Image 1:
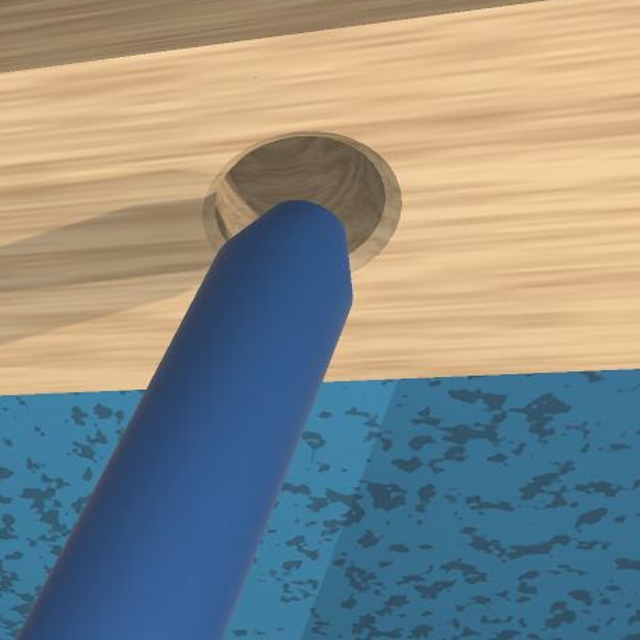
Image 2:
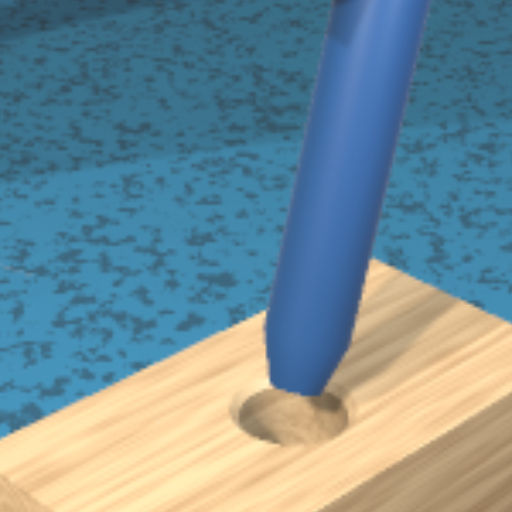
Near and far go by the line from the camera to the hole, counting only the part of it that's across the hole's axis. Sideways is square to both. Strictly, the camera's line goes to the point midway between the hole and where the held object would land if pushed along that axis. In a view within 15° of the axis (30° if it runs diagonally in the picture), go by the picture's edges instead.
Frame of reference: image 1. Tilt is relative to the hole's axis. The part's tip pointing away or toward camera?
toward

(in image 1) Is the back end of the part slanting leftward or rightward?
It slants leftward.

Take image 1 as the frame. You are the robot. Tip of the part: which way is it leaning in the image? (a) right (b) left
a

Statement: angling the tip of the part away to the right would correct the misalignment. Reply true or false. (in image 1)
false
